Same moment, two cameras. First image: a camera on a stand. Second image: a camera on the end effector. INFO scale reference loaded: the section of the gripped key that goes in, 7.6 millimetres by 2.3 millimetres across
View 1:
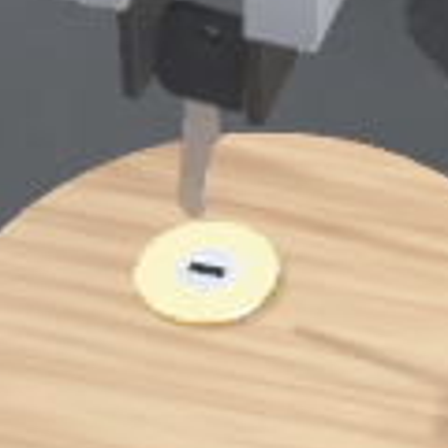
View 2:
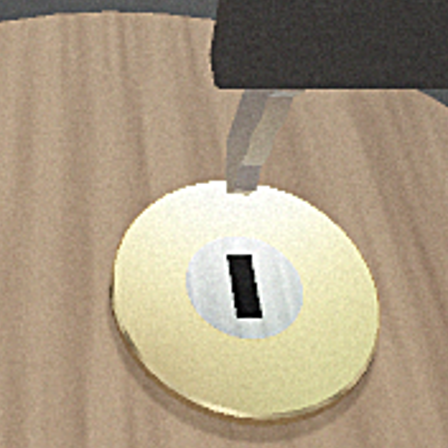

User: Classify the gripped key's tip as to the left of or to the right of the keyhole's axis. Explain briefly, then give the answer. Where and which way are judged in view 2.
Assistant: Tip at (236, 185), keyhole at (244, 285)
Gap along the axis ≈ 18.6 mm
Pushed straight in, it lands at (218, 284)
Its miss has a component of 25.6 px to the left
Scale that way ≈ 8.81 px/mm
Offset = 25.6 / 8.81 = 2.9 mm
=> Left
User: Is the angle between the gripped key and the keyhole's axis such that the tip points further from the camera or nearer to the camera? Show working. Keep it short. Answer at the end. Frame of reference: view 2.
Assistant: If it were straight, the gripped key would be seen about 39° from end-on
It's seen about 33° from end-on
Its top leans 39 - 33 = 6° nearer to the camera, so its tip points further from the camera
=> Further
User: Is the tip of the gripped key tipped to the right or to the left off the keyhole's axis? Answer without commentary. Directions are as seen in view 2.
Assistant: Left
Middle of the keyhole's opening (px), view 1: (206, 269)
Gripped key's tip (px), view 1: (195, 215)
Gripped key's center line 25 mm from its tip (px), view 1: (204, 121)
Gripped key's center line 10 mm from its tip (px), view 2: (257, 132)
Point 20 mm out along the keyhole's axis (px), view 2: (267, 177)
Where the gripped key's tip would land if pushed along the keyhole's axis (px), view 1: (201, 279)
